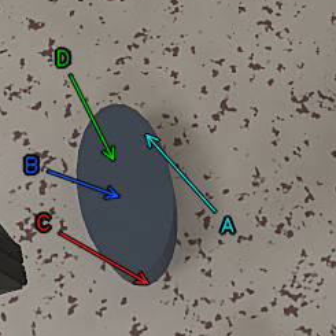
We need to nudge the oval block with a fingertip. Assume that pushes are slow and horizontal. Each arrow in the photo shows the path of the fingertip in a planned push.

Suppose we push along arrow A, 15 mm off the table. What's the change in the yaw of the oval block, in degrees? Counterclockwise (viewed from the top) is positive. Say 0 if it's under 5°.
15
